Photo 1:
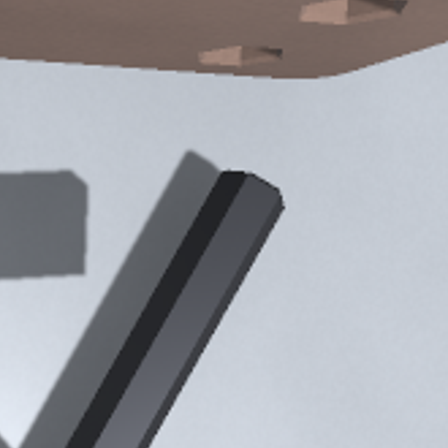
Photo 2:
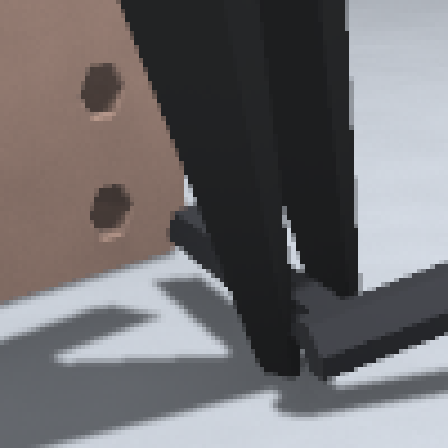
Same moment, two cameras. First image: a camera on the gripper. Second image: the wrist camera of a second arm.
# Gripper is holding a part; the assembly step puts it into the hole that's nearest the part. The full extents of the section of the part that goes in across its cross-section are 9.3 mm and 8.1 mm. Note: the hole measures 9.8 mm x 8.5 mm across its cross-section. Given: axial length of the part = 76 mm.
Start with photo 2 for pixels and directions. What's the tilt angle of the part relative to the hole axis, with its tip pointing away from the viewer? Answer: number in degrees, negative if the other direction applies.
28

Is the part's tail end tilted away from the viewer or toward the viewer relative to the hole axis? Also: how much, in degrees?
28° toward

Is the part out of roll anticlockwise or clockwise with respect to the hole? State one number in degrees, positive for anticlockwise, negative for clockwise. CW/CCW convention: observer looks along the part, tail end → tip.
13

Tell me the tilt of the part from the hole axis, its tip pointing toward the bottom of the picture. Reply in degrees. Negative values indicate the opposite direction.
-9

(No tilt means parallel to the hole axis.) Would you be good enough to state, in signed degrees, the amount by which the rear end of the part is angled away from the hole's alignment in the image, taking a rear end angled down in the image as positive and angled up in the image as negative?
+9°

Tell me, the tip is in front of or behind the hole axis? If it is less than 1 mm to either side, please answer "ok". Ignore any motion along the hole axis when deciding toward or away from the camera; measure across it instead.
behind

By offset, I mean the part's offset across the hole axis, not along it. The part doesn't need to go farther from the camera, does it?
No, it doesn't.
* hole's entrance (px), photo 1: [240, 56]
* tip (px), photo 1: [255, 186]
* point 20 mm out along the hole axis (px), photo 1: [231, 222]
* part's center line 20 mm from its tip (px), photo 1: [177, 323]
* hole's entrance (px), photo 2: [111, 211]
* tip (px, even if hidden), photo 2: [191, 228]
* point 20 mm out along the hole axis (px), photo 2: [193, 224]
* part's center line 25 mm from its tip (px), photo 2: [235, 260]
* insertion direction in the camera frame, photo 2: [-0.74, -0.12, 0.67]
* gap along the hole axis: 1.52 cm
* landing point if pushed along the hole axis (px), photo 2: [130, 218]
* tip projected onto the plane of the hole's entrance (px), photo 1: [262, 62]

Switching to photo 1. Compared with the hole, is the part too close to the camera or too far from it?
Too far

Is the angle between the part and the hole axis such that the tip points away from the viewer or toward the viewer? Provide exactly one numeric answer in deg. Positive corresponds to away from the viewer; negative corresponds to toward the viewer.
15

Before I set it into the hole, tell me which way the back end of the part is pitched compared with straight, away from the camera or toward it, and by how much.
Toward the camera by 15°
